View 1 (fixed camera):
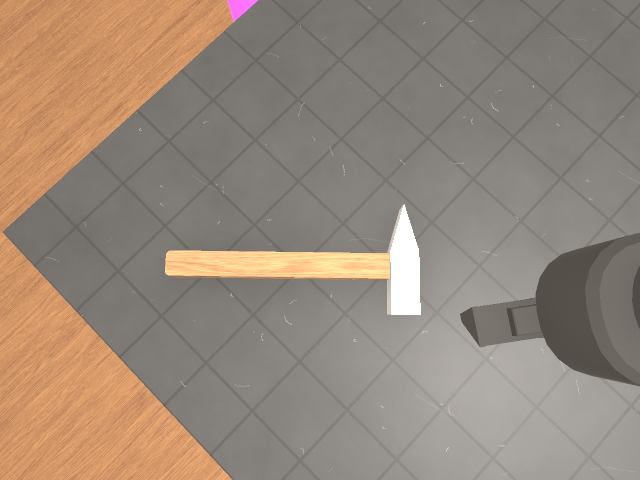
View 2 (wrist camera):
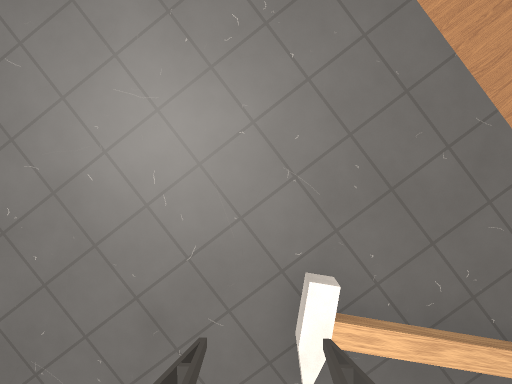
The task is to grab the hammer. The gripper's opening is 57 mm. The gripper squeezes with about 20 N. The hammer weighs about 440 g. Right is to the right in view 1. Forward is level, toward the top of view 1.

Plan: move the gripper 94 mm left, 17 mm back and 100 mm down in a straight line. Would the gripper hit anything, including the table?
No.
